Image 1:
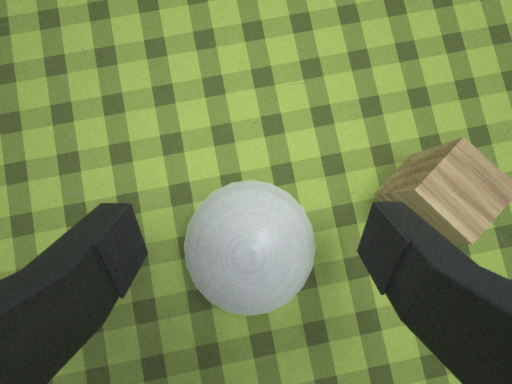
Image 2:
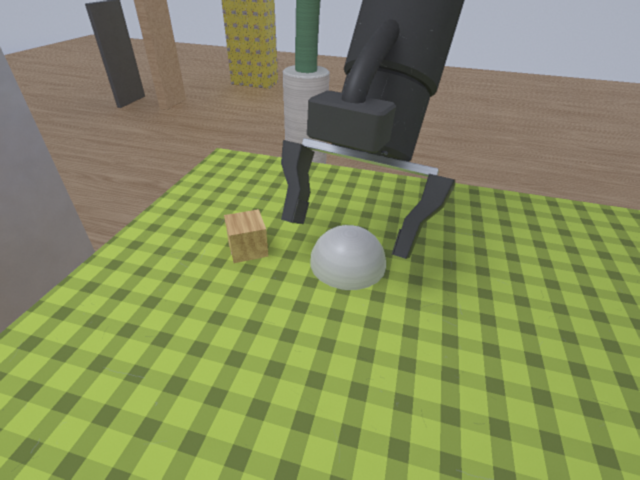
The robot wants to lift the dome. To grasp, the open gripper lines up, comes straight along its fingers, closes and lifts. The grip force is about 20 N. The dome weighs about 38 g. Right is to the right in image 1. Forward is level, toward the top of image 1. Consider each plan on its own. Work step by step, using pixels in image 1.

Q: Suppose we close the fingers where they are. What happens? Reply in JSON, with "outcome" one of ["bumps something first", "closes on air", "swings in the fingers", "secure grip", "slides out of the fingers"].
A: Open fingertips: (140, 229) and (363, 227)
Their height above the table: 33 mm
Way in: clear.
The fingers overlap it by 6 mm from their tips.
They meet a corner or a slope.
That's too steep for friction to hold.
Answer: {"outcome": "slides out of the fingers"}

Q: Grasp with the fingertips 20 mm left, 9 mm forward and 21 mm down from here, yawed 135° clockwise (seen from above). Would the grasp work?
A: Open fingertips: (144, 268) and (271, 143)
Their height above the table: 12 mm
Way in: clear.
The fingers overlap it by 6 mm from their tips.
They meet a corner or a slope.
That's too steep for friction to hold.
Answer: No

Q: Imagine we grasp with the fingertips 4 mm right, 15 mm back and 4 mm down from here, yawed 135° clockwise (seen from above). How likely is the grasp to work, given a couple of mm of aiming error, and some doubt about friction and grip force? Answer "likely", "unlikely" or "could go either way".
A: Open fingertips: (187, 351) and (336, 192)
Their height above the table: 28 mm
Way in: clear.
The fingers overlap it by 10 mm from their tips.
They meet a corner or a slope.
That's too steep for friction to hold.
Answer: unlikely

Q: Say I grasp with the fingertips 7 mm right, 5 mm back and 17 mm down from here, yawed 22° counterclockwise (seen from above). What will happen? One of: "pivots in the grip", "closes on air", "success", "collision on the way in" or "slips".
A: Open fingertips: (183, 272) and (353, 201)
Their height above the table: 16 mm
Way in: clear.
The fingers overlap it by 19 mm from their tips.
Width at the pads: 56 mm
Once gripped, the pads press on it about 25° from head-on.
Weight: about 38 g
Center of mass: (249, 247)
The pads can hold that.
Answer: success
